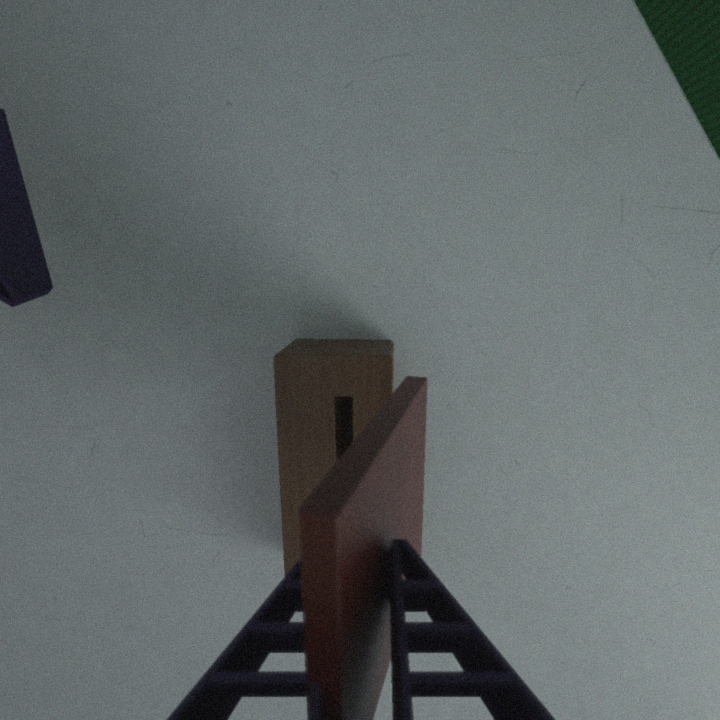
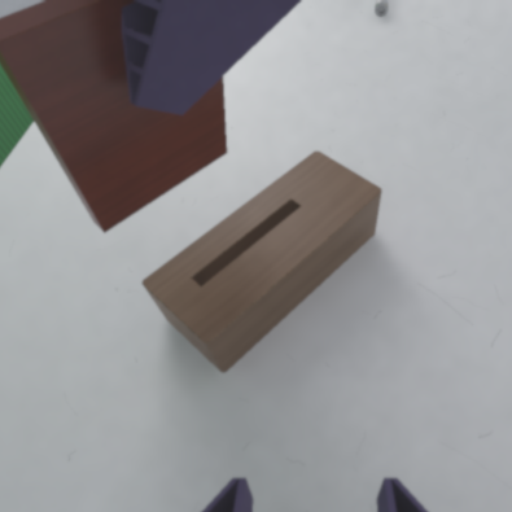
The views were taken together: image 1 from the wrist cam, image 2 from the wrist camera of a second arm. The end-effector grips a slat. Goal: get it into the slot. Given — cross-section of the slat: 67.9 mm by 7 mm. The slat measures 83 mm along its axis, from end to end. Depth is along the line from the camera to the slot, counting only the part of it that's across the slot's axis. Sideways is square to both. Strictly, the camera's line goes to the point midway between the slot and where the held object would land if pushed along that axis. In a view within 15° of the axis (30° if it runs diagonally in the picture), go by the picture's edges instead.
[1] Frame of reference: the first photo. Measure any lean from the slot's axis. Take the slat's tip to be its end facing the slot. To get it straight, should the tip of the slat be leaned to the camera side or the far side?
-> Lean it 2° to the far side.
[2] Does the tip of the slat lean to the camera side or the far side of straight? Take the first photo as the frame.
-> It leans to the camera side, by 2°.
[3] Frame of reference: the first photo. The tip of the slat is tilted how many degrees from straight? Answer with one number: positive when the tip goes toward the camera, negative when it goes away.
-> +2°
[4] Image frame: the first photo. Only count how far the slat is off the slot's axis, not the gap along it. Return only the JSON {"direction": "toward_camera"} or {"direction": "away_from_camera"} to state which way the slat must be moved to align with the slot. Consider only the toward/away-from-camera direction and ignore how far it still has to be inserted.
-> {"direction": "away_from_camera"}
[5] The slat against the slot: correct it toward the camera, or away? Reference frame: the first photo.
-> away
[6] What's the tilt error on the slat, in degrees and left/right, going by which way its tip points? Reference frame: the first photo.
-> 13° right
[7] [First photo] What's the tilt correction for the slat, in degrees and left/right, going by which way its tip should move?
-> 13° left
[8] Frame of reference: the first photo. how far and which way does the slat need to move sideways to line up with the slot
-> 27.0 mm left
